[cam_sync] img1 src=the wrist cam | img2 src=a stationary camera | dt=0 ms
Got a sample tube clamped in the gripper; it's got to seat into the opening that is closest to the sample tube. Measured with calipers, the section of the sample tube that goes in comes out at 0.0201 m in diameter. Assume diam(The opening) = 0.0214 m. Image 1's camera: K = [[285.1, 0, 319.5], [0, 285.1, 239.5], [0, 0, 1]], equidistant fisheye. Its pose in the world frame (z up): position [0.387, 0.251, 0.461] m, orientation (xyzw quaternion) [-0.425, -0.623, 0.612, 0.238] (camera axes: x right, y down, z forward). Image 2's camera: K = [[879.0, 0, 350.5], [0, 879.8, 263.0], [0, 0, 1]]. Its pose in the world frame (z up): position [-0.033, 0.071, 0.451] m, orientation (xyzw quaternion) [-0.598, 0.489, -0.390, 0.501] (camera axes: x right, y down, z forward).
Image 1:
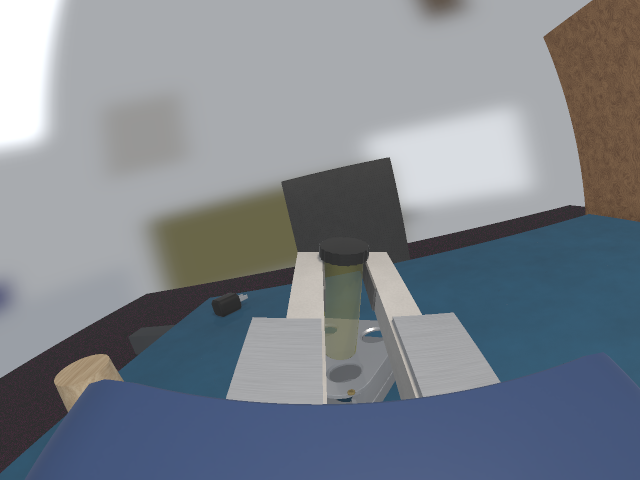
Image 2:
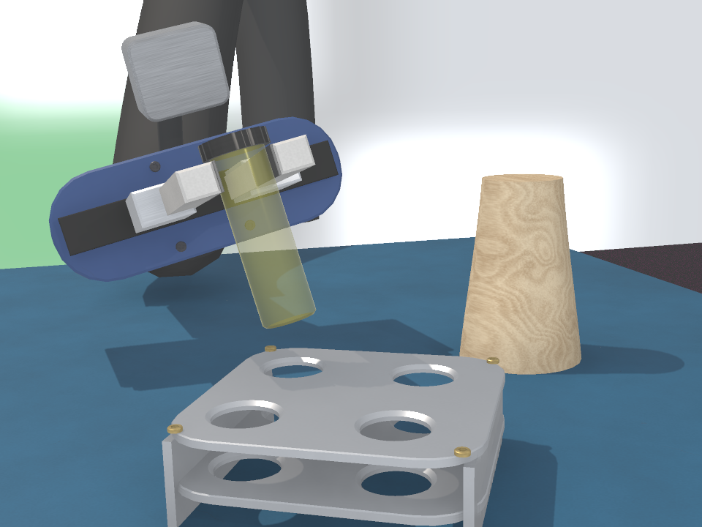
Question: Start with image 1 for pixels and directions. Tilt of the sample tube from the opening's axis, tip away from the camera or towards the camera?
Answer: Away
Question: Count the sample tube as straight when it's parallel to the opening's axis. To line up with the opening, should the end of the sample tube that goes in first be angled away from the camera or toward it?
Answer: toward
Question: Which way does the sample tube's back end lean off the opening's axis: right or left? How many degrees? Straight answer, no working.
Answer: 12 degrees right
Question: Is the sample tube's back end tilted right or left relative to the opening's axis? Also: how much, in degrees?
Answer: 12 degrees right
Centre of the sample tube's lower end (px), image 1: (339, 350)
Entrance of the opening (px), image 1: (344, 370)
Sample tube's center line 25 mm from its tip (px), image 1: (341, 317)
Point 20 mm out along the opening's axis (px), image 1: (338, 345)
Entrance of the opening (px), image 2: (293, 367)
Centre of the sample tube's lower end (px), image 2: (290, 320)
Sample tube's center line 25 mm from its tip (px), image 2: (269, 254)
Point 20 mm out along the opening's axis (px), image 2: (291, 313)
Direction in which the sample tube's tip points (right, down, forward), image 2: [0.30, 0.95, 0.08]
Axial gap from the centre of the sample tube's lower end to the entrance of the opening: 17.2 mm
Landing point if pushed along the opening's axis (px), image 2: (291, 366)
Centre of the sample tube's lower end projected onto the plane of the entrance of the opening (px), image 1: (345, 371)
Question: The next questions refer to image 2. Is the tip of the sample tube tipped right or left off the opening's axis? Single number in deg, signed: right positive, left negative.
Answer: 15
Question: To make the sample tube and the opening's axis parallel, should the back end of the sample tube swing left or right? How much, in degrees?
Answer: 15 degrees right
